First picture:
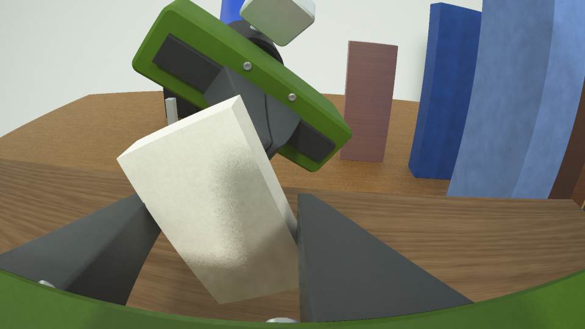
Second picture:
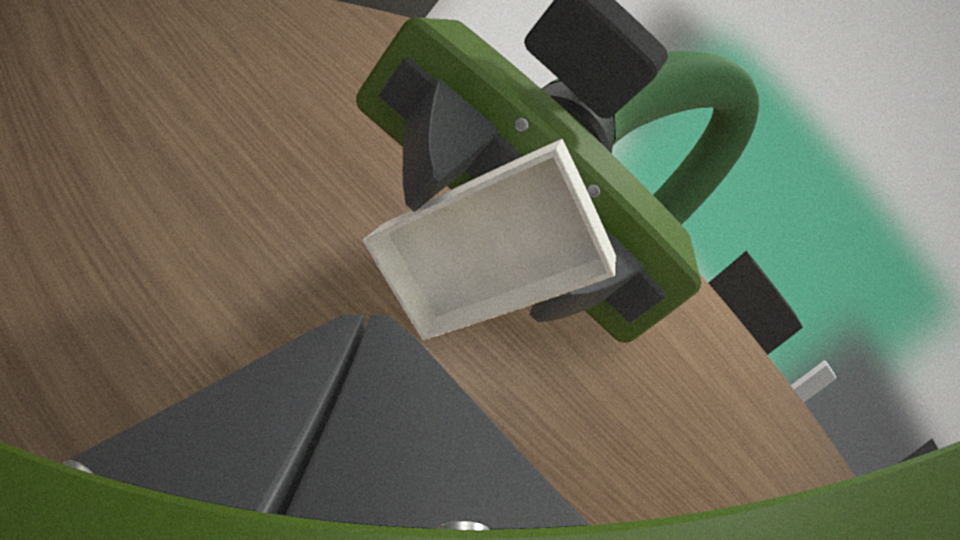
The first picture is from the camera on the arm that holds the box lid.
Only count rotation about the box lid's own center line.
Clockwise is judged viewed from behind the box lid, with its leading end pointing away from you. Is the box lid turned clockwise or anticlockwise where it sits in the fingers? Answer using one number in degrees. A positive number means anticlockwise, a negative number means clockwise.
22
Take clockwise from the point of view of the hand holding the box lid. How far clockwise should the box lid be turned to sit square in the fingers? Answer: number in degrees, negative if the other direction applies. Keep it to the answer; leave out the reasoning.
22
